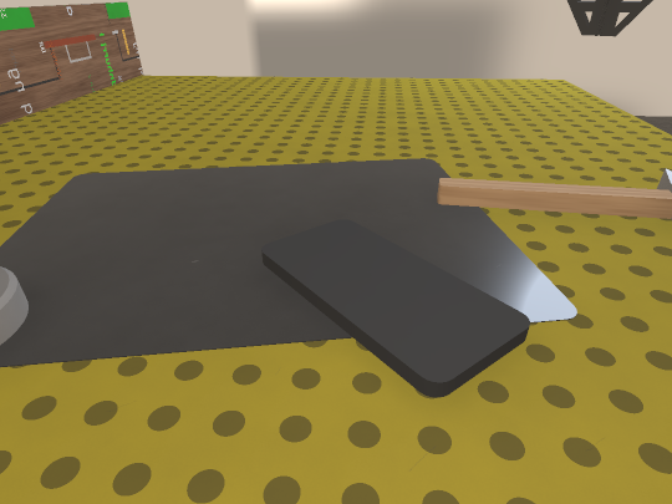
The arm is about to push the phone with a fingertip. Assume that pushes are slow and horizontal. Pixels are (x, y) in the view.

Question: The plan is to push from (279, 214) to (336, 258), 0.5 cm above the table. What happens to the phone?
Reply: It slides along with almost no turn.
